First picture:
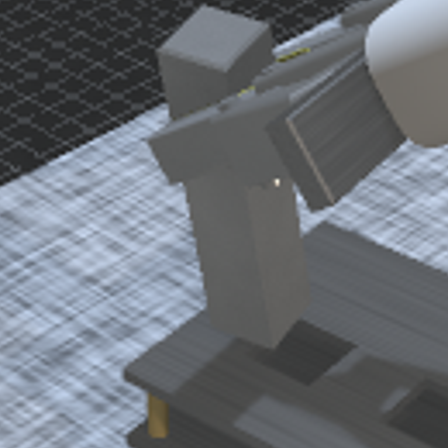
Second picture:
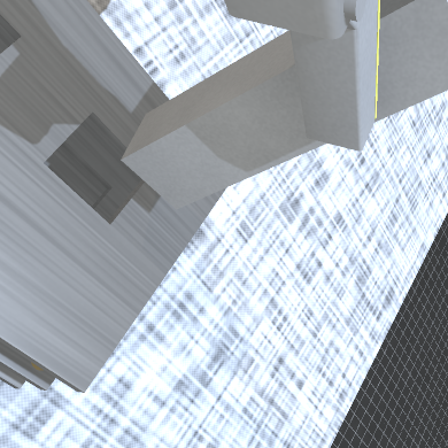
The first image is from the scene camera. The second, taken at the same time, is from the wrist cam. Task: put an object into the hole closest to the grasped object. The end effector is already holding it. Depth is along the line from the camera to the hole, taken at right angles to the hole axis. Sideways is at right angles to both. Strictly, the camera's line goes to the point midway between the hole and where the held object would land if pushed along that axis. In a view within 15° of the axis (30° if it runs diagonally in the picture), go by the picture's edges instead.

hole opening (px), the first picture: (300, 350)
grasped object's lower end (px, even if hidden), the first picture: (262, 316)
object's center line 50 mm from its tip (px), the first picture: (233, 153)
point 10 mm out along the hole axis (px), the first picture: (300, 315)
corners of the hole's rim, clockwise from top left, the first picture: (243, 354), (293, 315), (358, 345), (308, 386)
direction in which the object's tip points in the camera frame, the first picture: [0.10, 0.78, 0.62]
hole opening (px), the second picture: (101, 168)
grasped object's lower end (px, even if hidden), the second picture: (159, 163)
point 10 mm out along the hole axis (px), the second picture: (123, 160)
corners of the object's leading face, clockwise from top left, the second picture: (145, 119), (191, 165), (172, 206), (122, 161)
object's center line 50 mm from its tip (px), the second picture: (321, 80)
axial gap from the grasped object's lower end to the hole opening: 1.07 cm
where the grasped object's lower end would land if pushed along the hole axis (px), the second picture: (135, 171)
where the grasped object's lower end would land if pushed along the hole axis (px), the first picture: (262, 353)

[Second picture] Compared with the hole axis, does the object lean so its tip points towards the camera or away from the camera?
towards

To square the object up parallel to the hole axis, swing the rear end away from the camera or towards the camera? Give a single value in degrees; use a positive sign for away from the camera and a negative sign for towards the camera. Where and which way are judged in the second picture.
-10

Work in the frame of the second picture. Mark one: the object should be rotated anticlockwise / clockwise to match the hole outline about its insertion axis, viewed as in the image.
clockwise

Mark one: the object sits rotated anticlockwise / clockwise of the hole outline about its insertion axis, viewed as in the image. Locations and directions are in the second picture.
anticlockwise

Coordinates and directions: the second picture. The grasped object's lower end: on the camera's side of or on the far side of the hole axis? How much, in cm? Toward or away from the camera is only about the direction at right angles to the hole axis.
far side, 0.83 cm

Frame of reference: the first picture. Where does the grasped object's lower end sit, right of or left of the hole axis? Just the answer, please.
left

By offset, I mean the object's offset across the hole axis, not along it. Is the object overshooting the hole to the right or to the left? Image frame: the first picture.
left

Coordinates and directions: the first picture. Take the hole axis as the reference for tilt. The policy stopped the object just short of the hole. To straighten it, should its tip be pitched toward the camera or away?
Its tip should be pitched toward the camera.

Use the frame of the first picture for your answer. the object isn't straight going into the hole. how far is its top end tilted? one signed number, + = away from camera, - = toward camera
-9°
